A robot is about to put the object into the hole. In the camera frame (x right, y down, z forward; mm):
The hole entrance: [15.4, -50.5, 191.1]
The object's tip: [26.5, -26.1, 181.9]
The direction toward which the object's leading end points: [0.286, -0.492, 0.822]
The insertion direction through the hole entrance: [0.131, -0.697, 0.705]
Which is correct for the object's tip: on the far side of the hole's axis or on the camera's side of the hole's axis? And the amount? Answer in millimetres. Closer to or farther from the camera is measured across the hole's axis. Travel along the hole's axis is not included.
far side, 10.8 mm

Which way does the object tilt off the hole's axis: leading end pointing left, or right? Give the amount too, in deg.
right, 9 degrees

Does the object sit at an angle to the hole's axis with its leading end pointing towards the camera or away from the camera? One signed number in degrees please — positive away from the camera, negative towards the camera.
13

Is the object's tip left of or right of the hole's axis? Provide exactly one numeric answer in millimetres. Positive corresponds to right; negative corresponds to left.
14.2
